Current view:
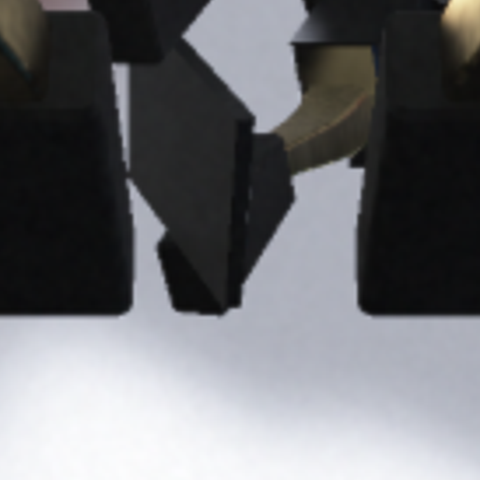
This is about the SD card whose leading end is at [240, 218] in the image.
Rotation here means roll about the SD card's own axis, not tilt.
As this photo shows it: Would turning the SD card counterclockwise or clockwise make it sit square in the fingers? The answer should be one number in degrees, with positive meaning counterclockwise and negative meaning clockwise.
14
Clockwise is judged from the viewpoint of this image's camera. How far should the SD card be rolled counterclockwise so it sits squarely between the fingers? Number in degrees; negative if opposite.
14
